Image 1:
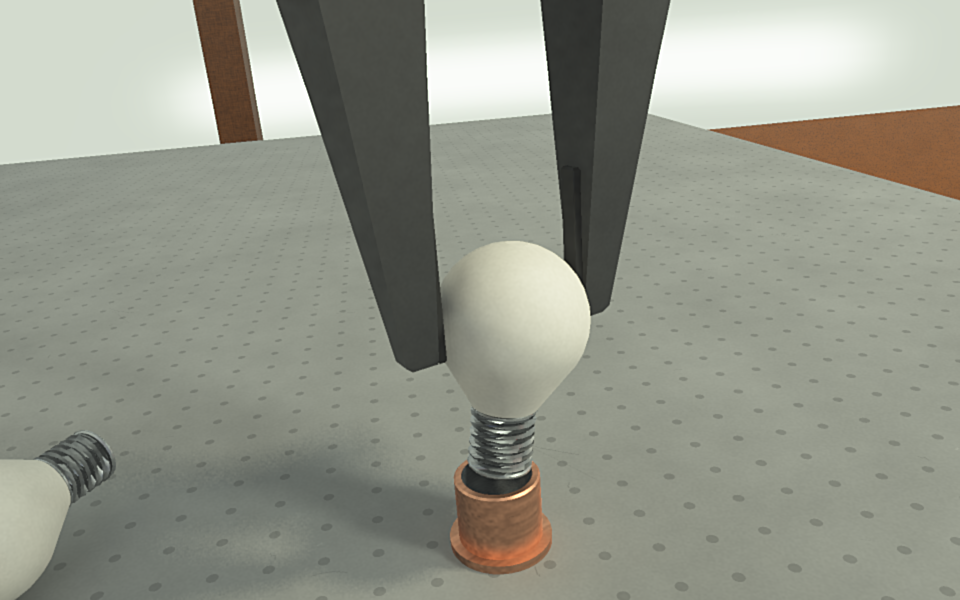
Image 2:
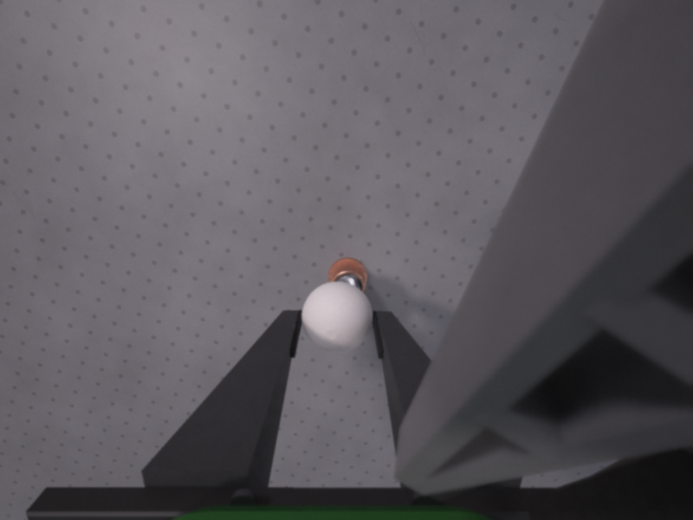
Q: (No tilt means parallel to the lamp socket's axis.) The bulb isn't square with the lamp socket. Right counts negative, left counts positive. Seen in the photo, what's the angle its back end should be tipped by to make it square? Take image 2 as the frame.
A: -9°

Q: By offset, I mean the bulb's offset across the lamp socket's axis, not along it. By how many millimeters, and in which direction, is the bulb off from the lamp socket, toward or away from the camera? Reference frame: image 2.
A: 0.7 mm toward the camera

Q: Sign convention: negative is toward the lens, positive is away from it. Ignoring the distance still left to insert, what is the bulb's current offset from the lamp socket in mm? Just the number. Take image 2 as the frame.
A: -0.7
